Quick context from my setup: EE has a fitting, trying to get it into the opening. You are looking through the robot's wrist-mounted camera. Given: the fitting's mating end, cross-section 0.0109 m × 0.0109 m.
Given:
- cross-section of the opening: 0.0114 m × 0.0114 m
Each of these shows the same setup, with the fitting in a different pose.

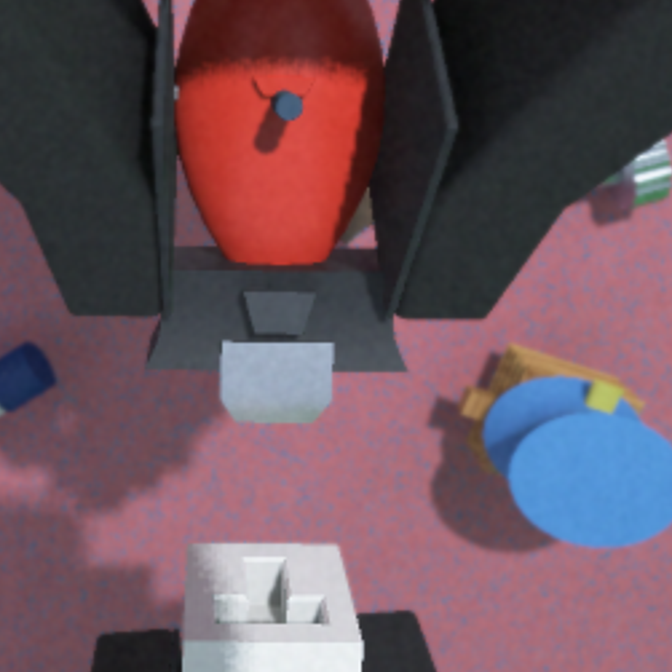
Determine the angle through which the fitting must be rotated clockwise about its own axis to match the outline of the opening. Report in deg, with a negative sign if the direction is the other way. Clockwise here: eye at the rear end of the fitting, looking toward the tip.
0
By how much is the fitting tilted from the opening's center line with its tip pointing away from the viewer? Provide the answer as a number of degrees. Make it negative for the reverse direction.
0
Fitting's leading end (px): (271, 406)
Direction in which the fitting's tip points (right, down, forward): [-0.01, 0.98, 0.19]

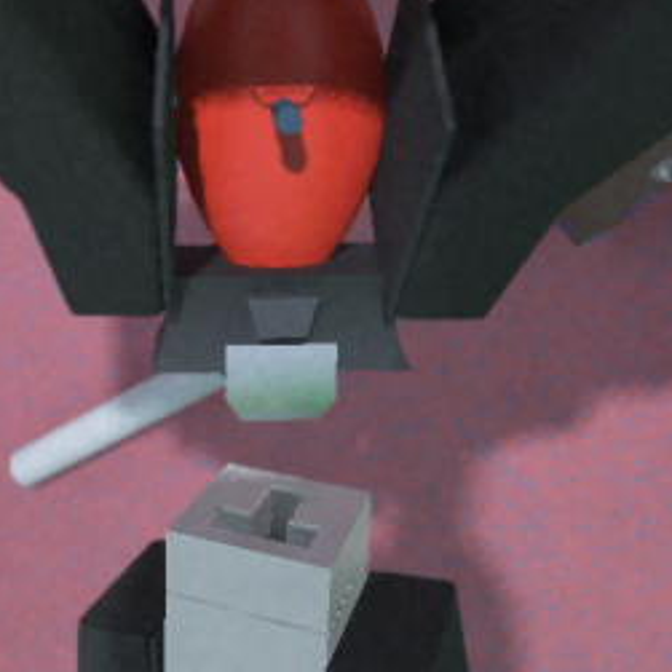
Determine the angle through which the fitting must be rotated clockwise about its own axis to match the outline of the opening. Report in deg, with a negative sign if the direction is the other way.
+23
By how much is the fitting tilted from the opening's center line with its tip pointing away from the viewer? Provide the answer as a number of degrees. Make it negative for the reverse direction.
+6
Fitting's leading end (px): (277, 401)
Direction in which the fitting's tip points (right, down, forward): [0.01, 0.96, 0.27]

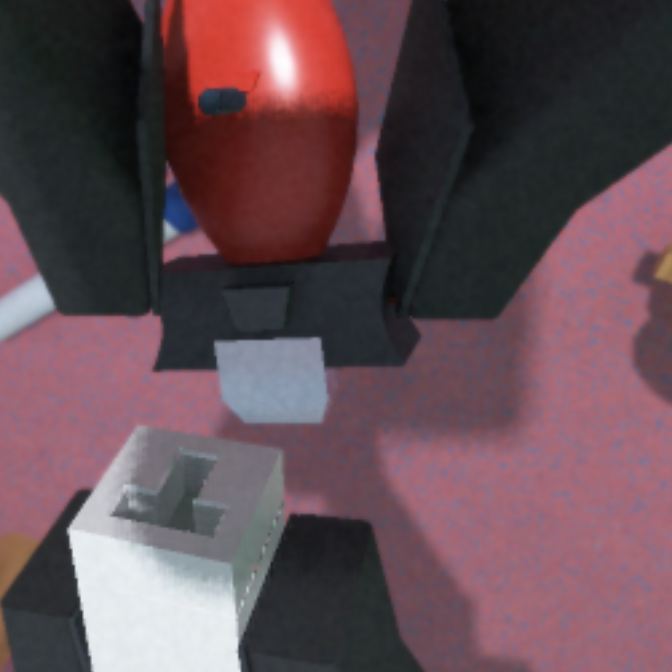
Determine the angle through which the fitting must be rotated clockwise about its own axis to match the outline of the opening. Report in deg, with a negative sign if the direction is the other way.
0
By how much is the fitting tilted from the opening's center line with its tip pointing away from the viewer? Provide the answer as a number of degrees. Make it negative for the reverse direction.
-18
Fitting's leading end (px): (293, 409)
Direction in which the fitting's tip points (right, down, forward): [0.14, 0.99, 0.10]

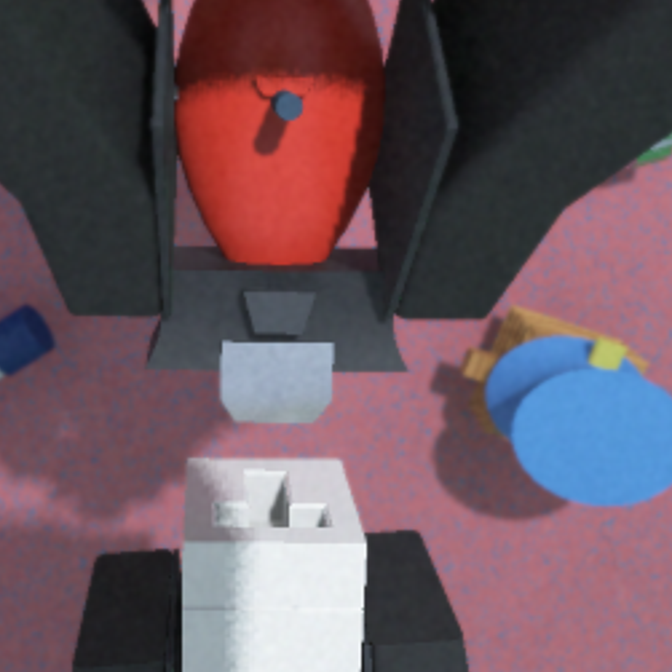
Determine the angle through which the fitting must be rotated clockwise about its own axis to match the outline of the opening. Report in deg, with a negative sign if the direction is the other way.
0
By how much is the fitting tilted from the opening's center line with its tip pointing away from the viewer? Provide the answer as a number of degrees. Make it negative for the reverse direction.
0
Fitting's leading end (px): (271, 406)
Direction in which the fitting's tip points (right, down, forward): [-0.01, 0.98, 0.19]

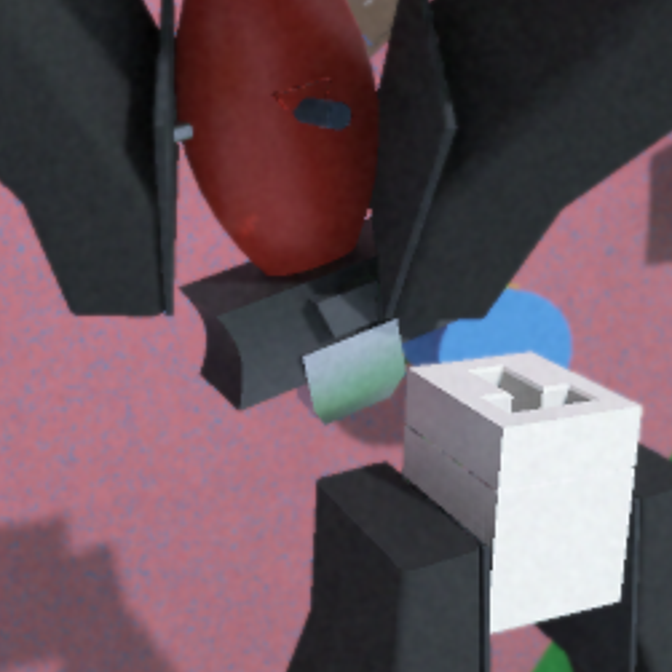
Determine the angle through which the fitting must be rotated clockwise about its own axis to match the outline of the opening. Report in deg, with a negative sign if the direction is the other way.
+2
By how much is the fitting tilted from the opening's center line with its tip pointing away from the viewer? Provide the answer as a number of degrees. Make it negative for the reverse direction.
+9
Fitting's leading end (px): (339, 396)
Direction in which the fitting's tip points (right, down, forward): [0.22, 0.93, 0.29]

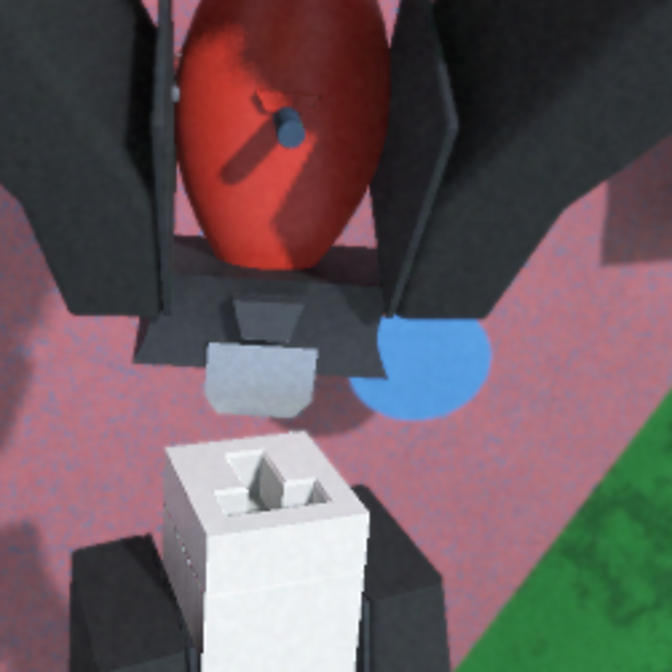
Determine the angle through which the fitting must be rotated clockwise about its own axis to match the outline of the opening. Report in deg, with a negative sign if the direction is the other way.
-17
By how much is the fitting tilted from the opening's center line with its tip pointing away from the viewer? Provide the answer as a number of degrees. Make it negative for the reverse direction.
+4
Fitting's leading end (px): (253, 395)
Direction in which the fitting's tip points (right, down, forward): [-0.07, 0.94, 0.34]

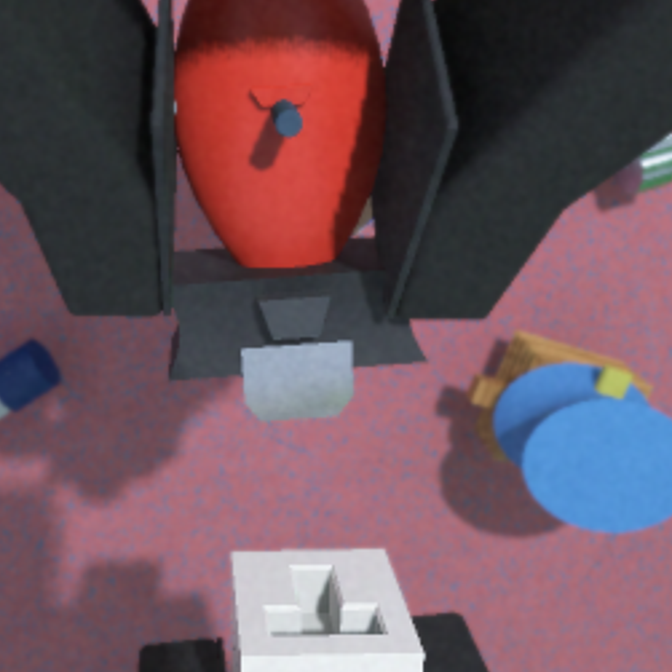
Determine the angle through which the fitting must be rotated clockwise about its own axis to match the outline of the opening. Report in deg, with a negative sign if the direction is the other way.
-2
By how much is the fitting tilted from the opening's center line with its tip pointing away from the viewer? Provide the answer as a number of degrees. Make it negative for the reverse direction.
+5
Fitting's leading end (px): (295, 400)
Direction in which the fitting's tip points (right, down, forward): [0.08, 0.96, 0.28]
